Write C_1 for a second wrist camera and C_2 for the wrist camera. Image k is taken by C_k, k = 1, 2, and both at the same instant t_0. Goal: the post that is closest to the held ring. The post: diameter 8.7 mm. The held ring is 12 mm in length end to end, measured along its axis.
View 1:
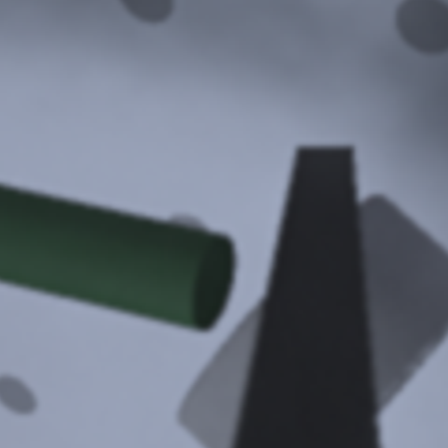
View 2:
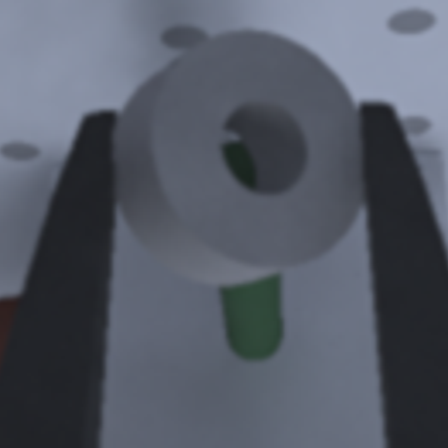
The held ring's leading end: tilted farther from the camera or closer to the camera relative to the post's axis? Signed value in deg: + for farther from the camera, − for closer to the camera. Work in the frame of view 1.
-12

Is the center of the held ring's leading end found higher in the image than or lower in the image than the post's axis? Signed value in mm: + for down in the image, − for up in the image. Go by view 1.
0.6

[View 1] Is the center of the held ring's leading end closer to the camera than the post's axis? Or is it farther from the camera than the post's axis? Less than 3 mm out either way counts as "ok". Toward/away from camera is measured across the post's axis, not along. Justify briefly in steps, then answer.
View 1: leading end at (280, 305), post at (214, 283)
View 2: leading end at (215, 172), post at (240, 173)
Let g be the gap along the axis, d the offset away from view 1's camera, and s the offset downward in view 1
s ≈ 0.6 mm
In view 1 it looks 5.7 mm out along the axis: 0.92 g + 0.39 d = 5.7
In view 2 it looks -2.7 mm across the axis (right is positive): 0.72 d + 0.69 s = -2.7
Solving: g = 8.0 mm, d = -4.3 mm
So: closer

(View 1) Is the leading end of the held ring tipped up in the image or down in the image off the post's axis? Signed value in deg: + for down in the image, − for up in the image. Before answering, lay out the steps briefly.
Leading end at (280, 305)
10 mm back along its center line: (371, 388)
If it were straight, that would be at (395, 333)
The difference has a component of 60.2 px down in the image
At about 12.62 px/mm, that's 60.2 / 12.62 = 4.8 mm
Its tail end leans asin(4.8 / 10) = 29° that way, so its leading end points up in the image
So: -29

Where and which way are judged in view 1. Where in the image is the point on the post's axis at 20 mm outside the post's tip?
(434, 334)

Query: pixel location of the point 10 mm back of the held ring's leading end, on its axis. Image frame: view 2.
(258, 151)

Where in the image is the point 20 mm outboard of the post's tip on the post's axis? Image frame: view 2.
(233, 89)

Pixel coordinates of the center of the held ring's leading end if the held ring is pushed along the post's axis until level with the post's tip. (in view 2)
(219, 202)

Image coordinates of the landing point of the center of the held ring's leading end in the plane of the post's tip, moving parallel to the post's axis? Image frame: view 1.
(194, 285)

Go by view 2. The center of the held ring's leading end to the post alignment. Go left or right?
right

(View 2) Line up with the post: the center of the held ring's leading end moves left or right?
right
